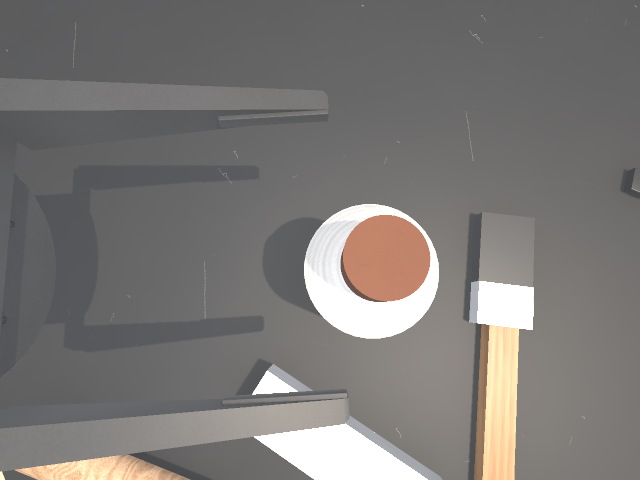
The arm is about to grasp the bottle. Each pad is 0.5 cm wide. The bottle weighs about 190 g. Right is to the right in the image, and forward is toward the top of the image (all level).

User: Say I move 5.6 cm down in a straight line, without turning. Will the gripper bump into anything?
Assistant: No
